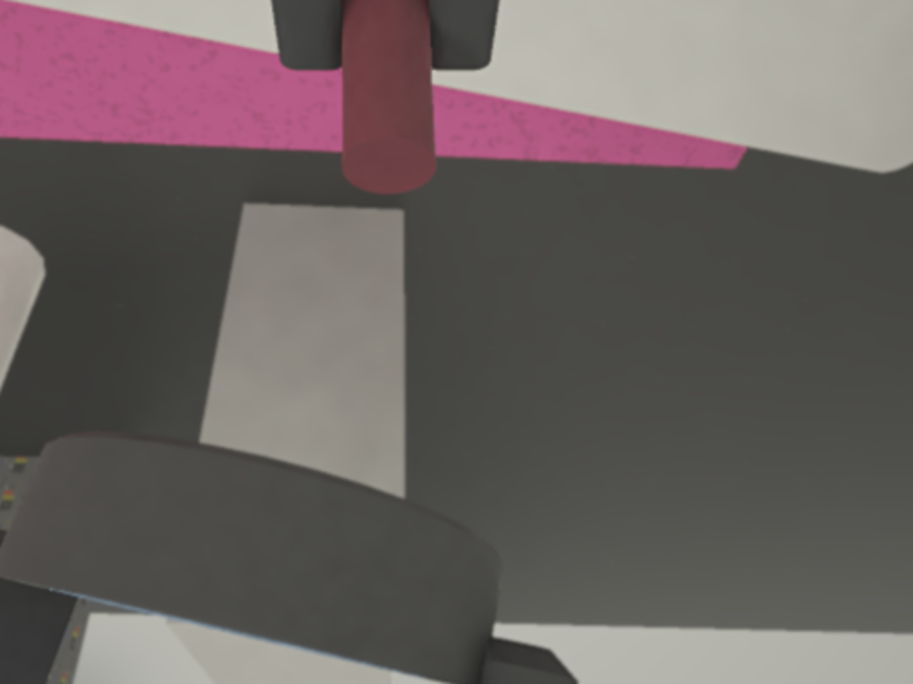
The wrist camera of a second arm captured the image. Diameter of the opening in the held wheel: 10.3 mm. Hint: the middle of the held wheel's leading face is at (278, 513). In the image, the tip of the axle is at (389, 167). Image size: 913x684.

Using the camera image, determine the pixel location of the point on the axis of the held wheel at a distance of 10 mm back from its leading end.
(251, 612)

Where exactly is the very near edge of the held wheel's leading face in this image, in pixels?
(261, 452)

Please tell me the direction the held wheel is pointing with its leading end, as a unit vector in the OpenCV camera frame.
[0.21, -0.89, 0.40]

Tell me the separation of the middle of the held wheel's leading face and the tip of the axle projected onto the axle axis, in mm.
34 mm

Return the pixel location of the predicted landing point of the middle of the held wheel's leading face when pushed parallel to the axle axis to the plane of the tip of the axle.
(288, 228)

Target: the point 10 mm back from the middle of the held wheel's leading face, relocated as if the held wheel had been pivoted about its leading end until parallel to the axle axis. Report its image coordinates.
(275, 615)

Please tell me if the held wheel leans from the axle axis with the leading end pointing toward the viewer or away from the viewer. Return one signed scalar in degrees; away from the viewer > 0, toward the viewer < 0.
+4

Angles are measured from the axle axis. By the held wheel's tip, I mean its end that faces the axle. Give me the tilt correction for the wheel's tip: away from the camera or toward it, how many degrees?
Toward the camera, 4°

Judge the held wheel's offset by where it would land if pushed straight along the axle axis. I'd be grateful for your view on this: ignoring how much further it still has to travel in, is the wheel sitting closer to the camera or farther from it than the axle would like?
farther

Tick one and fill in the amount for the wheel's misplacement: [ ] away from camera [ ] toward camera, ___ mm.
Away from camera, 13 mm

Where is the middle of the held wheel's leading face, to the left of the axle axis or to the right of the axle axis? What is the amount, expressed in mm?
left, 11 mm

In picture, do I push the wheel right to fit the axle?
Yes

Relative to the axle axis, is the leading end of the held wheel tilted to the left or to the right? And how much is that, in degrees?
right, 14°

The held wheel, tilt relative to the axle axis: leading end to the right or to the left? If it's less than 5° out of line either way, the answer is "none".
right

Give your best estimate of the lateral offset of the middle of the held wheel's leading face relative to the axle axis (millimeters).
17 mm
